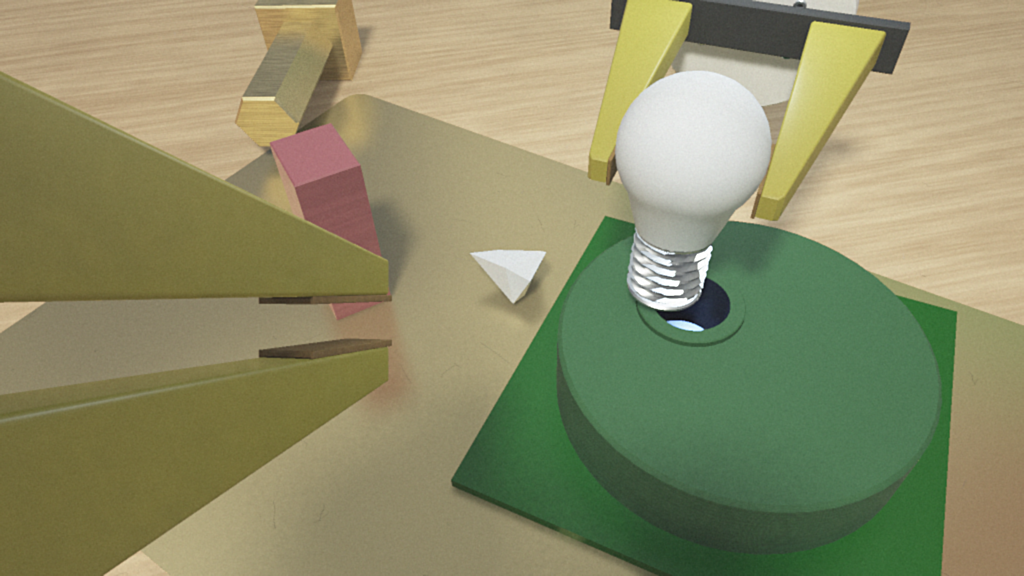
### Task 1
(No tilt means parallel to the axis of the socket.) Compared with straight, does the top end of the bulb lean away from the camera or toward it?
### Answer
away
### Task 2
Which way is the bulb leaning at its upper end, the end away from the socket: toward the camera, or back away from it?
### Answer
Back away from it
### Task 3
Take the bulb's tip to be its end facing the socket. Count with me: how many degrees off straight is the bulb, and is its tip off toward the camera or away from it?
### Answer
6.7 degrees, toward the camera.
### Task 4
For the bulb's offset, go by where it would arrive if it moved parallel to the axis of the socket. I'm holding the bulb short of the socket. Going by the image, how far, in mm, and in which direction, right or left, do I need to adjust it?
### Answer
10.1 mm, right
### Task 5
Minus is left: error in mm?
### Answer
-10.1 mm
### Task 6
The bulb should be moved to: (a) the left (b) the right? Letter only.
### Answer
b
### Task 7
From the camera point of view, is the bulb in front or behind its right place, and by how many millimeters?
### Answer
Behind, 0.8 mm
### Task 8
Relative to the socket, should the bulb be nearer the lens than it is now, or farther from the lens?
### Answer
Nearer
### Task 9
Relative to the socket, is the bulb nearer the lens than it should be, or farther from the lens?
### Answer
Farther
